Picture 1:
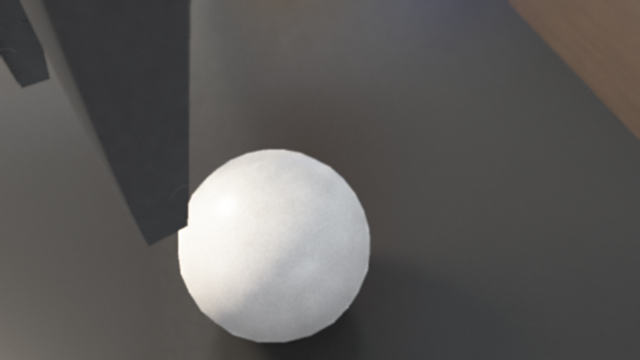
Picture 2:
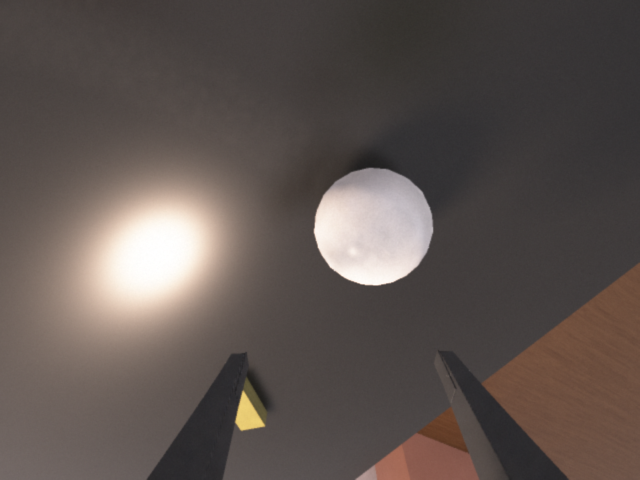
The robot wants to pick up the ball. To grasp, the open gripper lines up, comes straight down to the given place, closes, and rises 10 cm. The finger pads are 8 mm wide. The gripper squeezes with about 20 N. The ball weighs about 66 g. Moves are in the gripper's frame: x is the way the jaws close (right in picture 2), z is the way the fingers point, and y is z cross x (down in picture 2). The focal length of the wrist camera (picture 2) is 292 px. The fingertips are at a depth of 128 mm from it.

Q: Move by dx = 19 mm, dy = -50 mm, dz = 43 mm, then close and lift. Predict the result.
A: It's held firmly, and lifts cleanly.

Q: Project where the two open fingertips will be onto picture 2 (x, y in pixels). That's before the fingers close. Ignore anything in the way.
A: (293, 213) and (460, 212)
